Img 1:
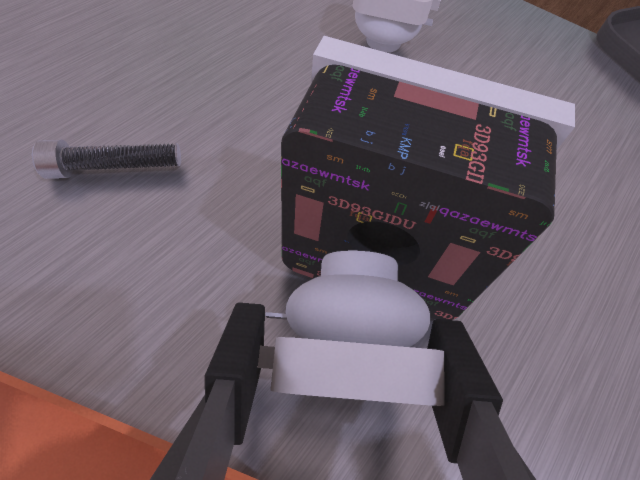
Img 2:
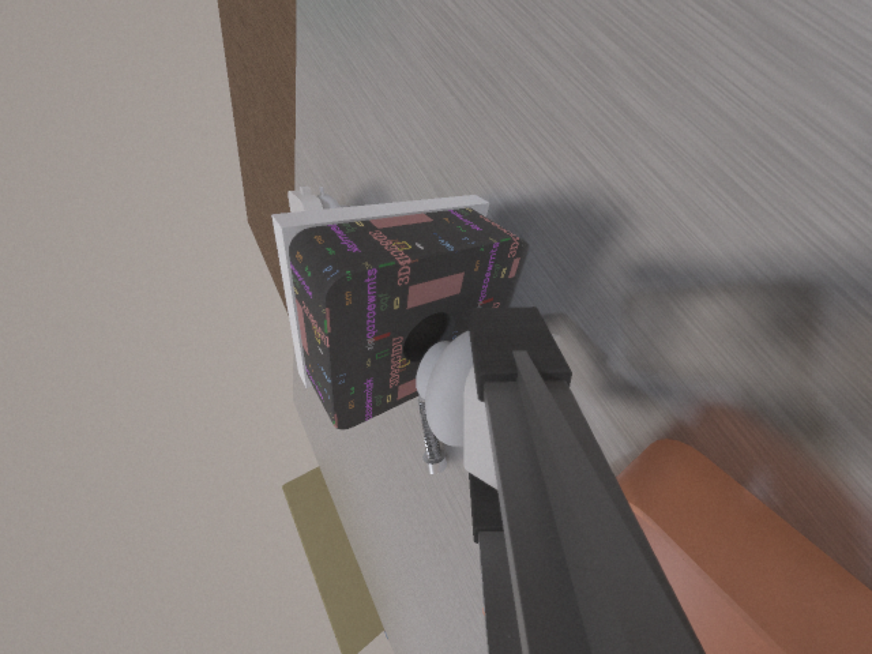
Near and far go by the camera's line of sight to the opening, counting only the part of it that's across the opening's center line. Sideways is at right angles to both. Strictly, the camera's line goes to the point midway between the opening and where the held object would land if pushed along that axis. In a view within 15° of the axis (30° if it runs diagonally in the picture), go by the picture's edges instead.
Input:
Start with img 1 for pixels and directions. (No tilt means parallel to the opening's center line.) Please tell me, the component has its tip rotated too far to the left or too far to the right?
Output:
Too far to the left.

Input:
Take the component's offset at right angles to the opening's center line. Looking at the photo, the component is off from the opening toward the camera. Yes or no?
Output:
Yes

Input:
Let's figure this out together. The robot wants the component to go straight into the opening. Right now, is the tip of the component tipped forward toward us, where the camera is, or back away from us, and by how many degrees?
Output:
Forward toward us, 16 degrees.

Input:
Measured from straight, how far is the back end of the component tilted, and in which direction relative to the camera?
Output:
16°, away from the camera

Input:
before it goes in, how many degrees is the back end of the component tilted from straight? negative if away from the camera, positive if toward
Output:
-16°

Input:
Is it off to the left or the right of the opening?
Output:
left

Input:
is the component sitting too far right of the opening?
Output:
no
